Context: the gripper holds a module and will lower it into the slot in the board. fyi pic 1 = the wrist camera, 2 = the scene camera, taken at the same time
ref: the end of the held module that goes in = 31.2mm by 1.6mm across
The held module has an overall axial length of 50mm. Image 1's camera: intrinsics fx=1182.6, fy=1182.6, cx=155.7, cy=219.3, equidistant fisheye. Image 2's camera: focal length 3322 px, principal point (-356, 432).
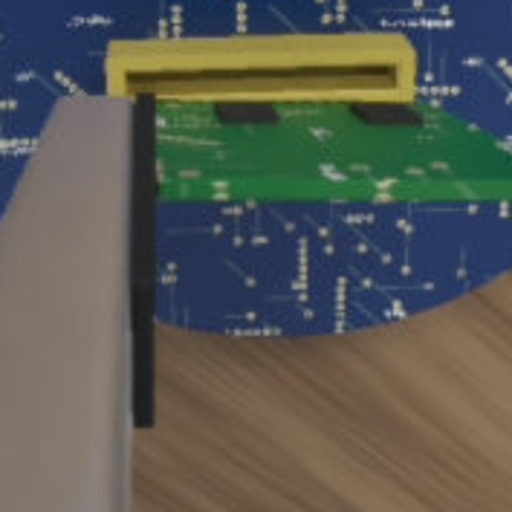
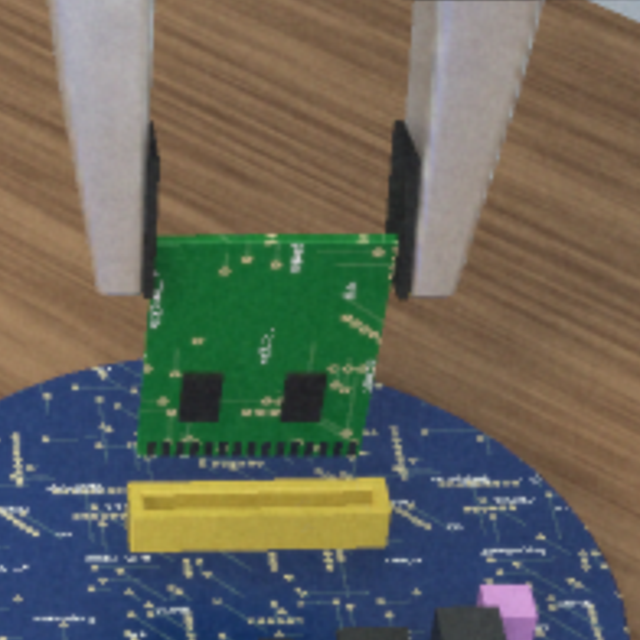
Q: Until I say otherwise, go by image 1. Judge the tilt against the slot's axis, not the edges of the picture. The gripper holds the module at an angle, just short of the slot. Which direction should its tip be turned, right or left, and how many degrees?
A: Right, 5 degrees
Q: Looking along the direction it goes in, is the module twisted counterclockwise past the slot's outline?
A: No.
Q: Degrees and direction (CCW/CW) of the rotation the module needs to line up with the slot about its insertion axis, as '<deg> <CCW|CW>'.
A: 2 CCW
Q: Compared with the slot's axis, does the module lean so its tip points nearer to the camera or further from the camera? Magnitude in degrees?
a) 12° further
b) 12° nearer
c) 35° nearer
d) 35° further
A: a
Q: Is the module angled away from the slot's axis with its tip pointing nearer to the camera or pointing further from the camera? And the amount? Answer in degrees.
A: Further, 12°
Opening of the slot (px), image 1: (262, 81)
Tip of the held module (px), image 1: (289, 106)
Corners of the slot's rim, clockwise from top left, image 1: (124, 74), (397, 66), (396, 90), (125, 98)
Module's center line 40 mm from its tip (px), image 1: (353, 167)
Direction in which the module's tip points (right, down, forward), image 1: [-0.01, -0.21, 0.98]
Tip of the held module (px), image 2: (247, 452)
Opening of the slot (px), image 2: (258, 497)
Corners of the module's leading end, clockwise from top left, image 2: (136, 447), (358, 448), (359, 457), (136, 457)
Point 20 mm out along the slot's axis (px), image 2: (270, 395)
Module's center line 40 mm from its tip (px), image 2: (270, 282)
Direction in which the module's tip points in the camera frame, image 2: [0.07, 0.57, 0.82]
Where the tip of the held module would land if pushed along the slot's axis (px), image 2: (242, 497)
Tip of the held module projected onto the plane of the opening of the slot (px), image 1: (281, 81)
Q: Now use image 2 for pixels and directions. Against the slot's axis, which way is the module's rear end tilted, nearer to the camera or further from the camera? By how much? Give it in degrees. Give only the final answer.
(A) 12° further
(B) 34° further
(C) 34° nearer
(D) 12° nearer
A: D
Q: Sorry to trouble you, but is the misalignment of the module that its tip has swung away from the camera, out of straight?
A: Yes
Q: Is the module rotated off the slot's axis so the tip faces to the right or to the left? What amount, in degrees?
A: Left, 1°
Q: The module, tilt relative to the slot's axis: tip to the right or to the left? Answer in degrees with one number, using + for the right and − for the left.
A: -1
